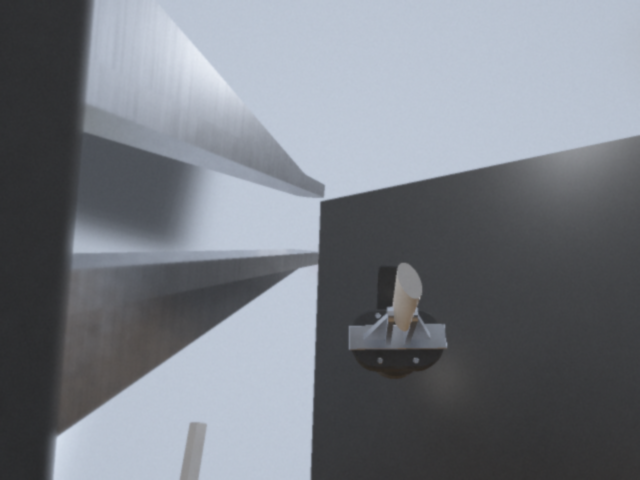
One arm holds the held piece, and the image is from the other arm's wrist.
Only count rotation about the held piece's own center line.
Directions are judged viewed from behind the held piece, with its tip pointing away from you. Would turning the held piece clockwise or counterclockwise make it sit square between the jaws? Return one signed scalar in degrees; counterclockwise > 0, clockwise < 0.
20
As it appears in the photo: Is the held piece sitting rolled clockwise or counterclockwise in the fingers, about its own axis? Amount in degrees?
20 degrees counterclockwise
